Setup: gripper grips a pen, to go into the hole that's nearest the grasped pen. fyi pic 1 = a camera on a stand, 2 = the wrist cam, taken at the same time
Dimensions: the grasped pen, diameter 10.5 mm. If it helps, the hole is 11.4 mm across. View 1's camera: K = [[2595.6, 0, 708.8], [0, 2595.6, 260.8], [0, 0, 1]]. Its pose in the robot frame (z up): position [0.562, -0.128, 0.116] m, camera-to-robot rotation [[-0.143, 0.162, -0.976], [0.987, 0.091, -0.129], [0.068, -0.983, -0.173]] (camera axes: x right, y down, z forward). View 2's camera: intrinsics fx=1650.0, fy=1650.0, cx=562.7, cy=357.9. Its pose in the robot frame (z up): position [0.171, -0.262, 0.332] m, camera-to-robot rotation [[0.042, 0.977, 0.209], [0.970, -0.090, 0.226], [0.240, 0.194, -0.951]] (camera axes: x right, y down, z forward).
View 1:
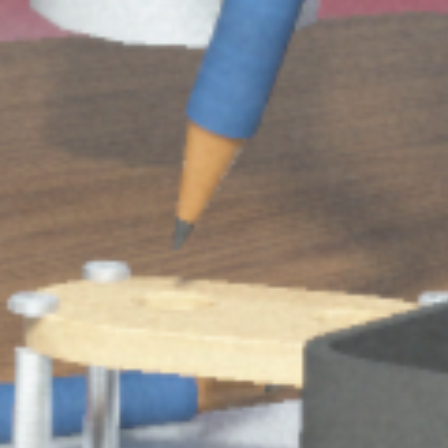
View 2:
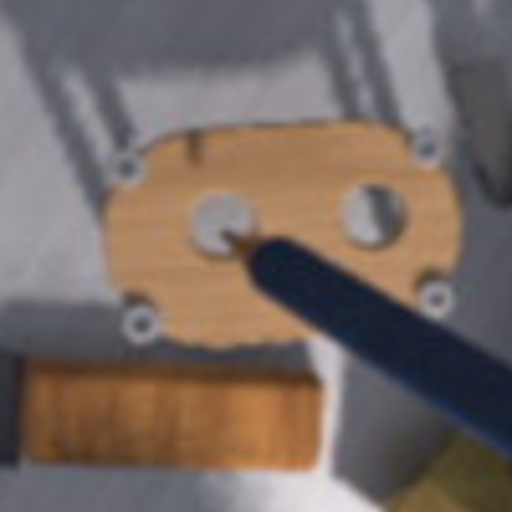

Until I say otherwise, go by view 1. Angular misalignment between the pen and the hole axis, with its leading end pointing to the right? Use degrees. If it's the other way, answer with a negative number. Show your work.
Leading end at (176, 248)
30 mm back along its center line: (240, 65)
If it were straight, that would be at (182, 41)
The difference has a component of 58.2 px to the right
At about 7.21 px/mm, that's 58.2 / 7.21 = 8.1 mm
Its rear end leans asin(8.1 / 30) = 16° that way, so its leading end points to the left
Answer: -16
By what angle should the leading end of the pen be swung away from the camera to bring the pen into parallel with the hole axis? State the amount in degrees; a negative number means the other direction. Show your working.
If it were straight, the pen would be seen about 80° from end-on
It's seen about 65° from end-on
Its rear end leans 80 - 65 = 15° nearer to the camera, so its leading end points further from the camera
Answer: -15
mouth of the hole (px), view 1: (175, 300)
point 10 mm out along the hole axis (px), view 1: (177, 232)
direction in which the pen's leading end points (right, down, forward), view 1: [-0.38, 0.85, 0.36]
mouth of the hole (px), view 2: (221, 225)
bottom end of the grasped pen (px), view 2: (223, 233)
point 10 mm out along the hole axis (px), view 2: (224, 232)
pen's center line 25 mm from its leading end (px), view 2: (287, 273)
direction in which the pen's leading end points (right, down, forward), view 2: [-0.56, -0.31, 0.77]
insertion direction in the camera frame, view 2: [-0.24, -0.19, 0.95]
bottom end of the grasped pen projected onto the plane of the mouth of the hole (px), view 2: (221, 228)
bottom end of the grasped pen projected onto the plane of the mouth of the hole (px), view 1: (174, 300)
